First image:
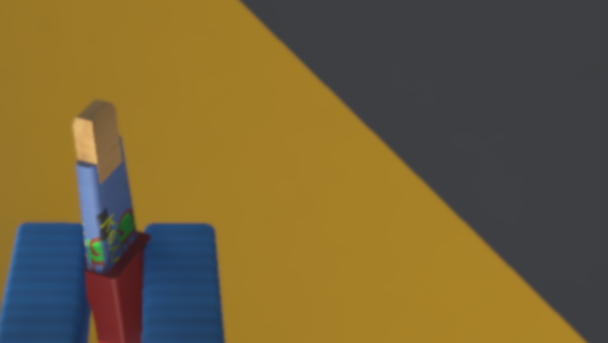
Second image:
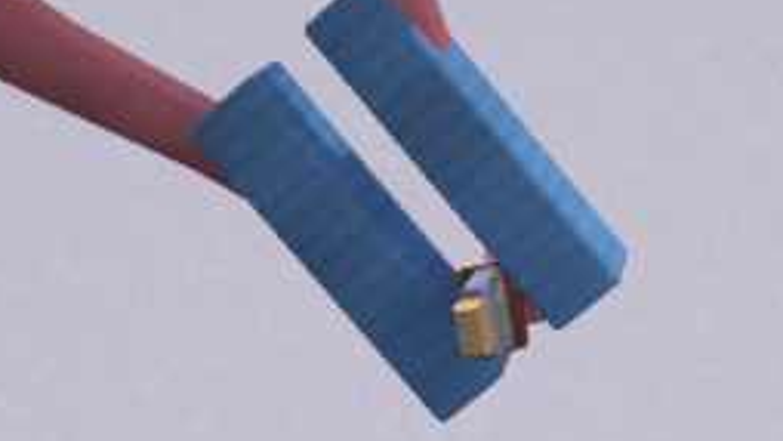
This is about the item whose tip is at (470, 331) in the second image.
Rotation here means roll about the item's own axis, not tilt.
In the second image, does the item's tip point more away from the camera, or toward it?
Toward
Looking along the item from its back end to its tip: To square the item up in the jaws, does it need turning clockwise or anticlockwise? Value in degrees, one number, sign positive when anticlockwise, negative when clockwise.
-29
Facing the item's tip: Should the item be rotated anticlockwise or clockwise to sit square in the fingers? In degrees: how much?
29 degrees anticlockwise
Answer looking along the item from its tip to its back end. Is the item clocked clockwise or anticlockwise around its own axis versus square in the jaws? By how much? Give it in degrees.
29 degrees clockwise
